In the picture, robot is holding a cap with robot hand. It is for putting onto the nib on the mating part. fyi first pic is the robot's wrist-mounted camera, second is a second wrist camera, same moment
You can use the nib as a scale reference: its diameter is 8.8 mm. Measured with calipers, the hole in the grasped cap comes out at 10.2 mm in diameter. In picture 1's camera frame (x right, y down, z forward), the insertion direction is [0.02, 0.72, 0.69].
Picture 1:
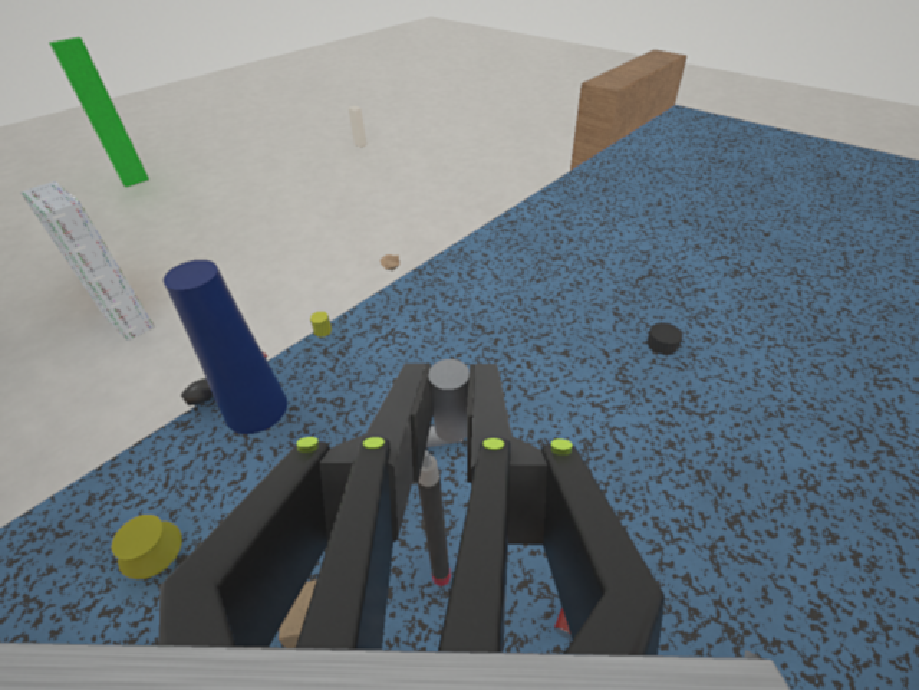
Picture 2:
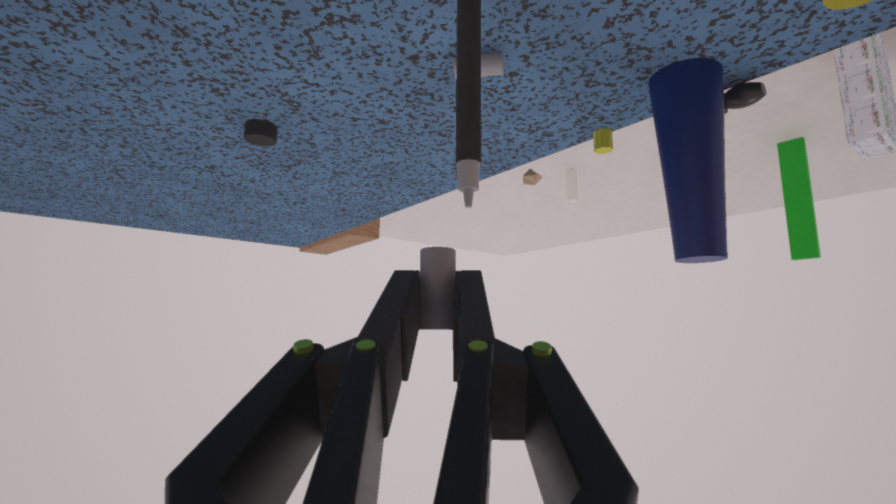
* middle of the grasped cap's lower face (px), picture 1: [452, 427]
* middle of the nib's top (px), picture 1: [425, 453]
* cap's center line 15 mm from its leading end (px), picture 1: [450, 402]
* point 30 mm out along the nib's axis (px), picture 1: [419, 405]
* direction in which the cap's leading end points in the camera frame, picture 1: [0.02, 0.72, 0.69]
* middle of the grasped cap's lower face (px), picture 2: [438, 249]
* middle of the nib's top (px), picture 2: [468, 207]
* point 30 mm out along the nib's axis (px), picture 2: [468, 285]
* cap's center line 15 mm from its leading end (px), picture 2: [437, 289]
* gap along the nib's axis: 16.5 mm
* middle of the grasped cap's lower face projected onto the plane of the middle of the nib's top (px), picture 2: [438, 207]
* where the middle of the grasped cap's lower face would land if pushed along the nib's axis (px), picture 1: [454, 453]

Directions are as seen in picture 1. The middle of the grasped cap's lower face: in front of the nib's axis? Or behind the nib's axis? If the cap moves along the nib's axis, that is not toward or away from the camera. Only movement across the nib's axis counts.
in front

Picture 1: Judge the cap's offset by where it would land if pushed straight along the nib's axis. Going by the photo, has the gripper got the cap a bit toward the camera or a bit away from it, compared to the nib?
A bit toward the camera, 1.4 mm.

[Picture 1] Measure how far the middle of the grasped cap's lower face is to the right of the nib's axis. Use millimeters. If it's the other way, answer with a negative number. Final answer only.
11.3

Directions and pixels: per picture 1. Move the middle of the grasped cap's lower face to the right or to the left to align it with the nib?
left
